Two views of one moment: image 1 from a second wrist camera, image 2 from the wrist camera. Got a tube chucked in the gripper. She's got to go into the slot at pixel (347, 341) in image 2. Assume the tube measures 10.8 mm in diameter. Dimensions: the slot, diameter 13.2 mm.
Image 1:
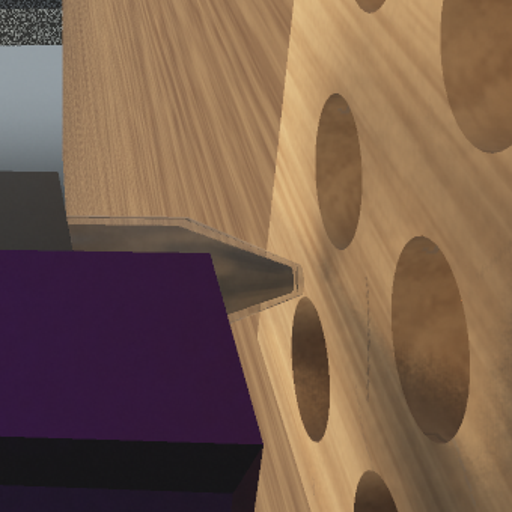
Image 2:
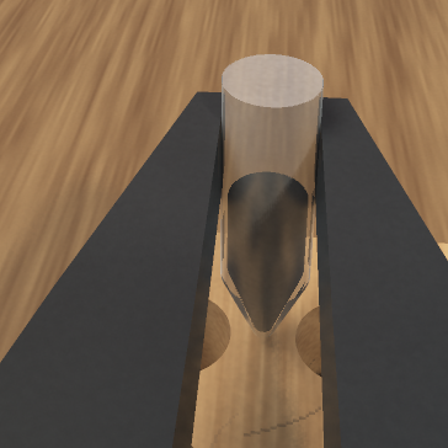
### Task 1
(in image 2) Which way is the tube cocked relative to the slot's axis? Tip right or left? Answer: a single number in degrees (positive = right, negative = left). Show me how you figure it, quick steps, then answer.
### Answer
Tip at [263, 329]
30 mm back along its center line: [270, 130]
If it were straight, that would be at [266, 129]
The difference has a component of 4.3 px right
At about 9.16 px/mm, that's 4.3 / 9.16 = 0.5 mm
Its back end leans asin(0.5 / 30) = 1° that way, so its tip points left
Answer: -1
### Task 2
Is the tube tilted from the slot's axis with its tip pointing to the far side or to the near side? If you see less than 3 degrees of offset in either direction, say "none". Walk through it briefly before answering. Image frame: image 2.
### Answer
If it were straight, the tube would be seen about 43° from end-on
It's seen about 43° from end-on
Its back end leans 43 - 43 = 0°
Answer: none
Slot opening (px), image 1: [336, 171]
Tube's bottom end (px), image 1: [299, 279]
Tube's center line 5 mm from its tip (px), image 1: [242, 278]
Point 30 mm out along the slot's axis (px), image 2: [362, 145]
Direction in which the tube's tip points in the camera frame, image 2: [-0.01, 0.90, 0.44]
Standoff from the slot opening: 2.1 mm
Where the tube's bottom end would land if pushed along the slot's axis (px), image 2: [262, 341]
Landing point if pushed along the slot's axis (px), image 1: [324, 279]
